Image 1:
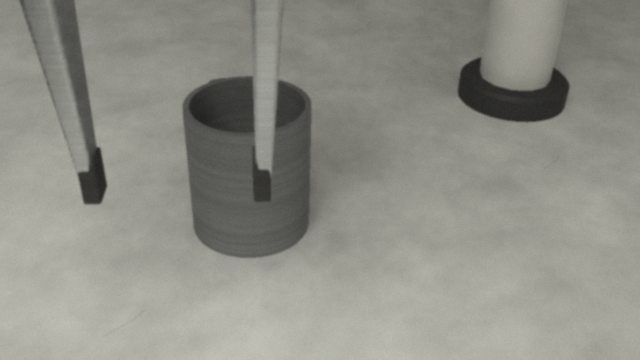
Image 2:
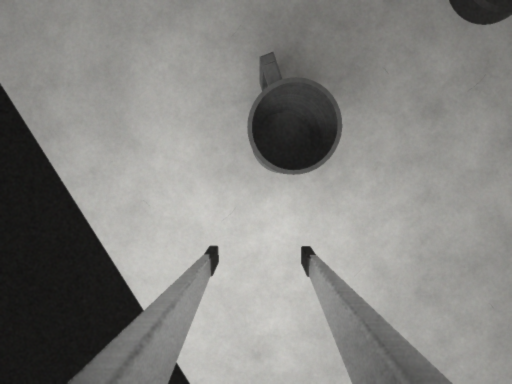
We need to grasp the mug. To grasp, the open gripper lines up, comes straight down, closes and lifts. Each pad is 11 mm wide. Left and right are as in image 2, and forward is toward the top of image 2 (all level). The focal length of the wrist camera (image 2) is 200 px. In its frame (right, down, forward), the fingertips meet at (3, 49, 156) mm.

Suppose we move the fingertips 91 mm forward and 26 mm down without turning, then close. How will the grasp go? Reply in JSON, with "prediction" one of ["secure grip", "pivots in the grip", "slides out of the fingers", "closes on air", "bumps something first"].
{"prediction": "secure grip"}
